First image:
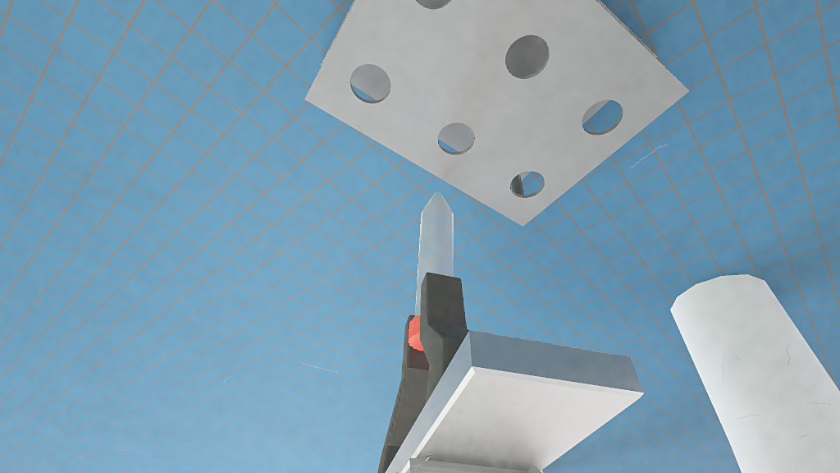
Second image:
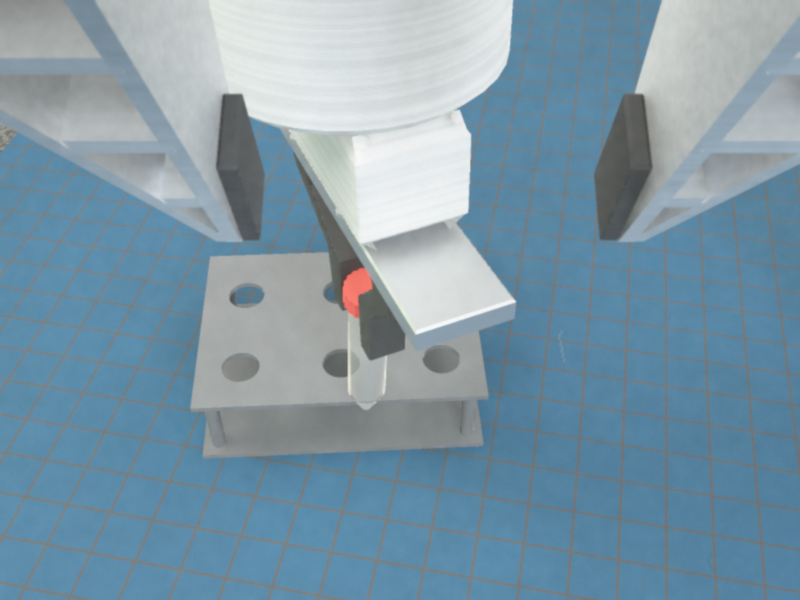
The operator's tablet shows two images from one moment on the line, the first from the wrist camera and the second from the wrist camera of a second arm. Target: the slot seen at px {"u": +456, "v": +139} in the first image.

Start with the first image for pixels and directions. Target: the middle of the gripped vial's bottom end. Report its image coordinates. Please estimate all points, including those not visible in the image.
(437, 194)

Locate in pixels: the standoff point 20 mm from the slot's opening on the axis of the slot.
(458, 172)

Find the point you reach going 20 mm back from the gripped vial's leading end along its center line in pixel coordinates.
(436, 234)

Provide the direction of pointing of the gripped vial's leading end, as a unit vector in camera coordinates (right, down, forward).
[0.05, -0.78, 0.63]

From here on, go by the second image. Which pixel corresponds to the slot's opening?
(341, 362)

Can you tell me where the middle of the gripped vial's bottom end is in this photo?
(365, 406)

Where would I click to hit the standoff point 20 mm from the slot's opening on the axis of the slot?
(338, 324)

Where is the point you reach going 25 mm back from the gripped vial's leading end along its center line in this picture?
(367, 362)

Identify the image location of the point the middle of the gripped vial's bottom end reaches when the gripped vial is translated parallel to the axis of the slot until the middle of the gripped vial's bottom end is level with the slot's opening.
(366, 412)

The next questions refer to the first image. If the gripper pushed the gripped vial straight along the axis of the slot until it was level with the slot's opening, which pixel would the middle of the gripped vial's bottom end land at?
(437, 189)

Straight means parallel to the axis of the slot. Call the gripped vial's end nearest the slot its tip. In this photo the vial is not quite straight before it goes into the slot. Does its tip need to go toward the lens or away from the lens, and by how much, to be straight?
Away from the lens, 6°

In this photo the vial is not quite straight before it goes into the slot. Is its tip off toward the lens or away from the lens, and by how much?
Toward the lens, 6°

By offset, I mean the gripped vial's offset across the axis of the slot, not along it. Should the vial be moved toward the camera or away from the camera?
toward the camera

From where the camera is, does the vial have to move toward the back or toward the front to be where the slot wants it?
front

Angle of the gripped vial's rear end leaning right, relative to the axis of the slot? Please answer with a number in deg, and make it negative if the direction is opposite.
-1

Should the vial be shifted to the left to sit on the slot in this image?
No

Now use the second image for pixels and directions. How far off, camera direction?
22 mm too close to the camera.

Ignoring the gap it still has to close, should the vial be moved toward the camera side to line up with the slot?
No

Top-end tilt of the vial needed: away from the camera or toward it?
The top end needs tilting 5° away from the camera.

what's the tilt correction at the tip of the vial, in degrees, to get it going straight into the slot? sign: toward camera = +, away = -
+5°

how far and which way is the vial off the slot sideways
8 mm right
